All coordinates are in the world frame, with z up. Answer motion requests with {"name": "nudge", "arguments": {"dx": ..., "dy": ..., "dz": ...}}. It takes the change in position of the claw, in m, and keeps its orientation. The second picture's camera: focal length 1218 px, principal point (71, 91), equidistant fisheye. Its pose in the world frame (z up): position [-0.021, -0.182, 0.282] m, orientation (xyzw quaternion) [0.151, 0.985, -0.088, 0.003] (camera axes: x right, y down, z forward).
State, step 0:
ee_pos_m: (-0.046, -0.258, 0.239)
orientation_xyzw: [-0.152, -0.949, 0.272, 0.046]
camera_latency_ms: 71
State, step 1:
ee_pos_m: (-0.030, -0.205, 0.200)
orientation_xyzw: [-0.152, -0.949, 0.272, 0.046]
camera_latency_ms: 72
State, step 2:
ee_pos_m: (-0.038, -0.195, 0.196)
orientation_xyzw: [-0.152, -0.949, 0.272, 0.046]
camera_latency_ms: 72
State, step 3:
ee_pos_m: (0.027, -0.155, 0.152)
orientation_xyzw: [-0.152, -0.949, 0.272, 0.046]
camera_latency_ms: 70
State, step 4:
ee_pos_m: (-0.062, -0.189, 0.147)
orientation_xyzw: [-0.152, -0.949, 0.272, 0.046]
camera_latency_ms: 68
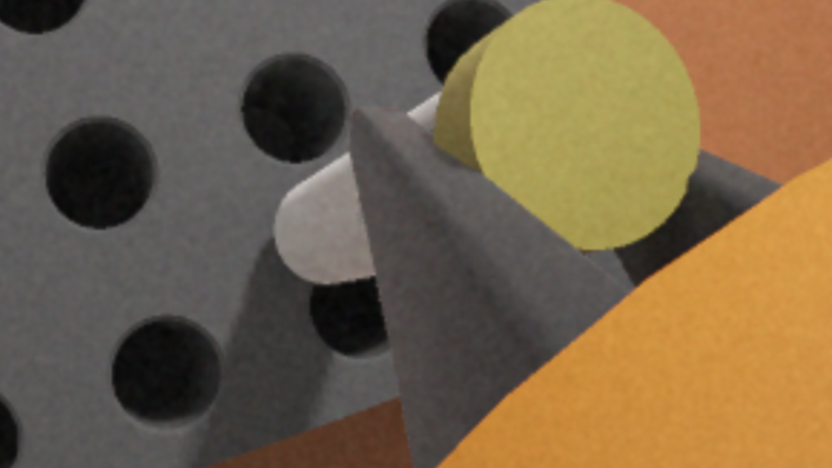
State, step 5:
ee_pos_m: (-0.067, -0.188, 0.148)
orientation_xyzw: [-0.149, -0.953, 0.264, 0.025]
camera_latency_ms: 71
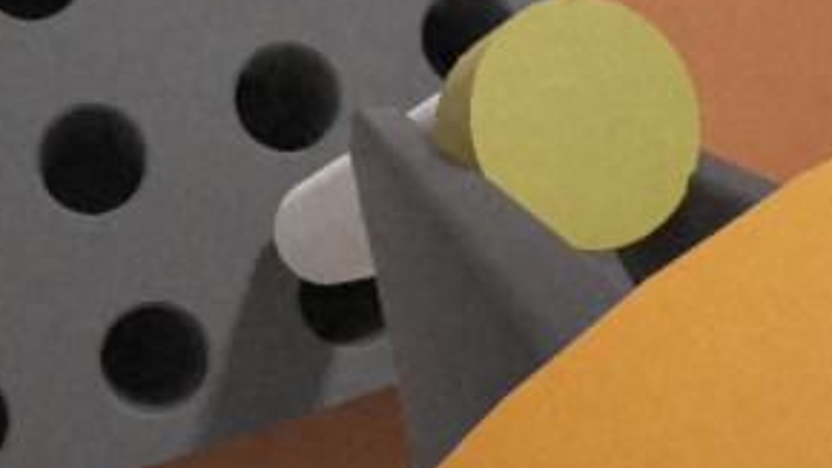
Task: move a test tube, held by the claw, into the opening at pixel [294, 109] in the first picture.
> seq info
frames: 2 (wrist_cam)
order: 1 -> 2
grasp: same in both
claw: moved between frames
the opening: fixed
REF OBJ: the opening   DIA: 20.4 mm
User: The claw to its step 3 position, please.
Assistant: {"name": "nudge", "arguments": {"dx": 0.094, "dy": 0.033, "dz": 0.004}}
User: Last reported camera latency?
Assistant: 71 ms
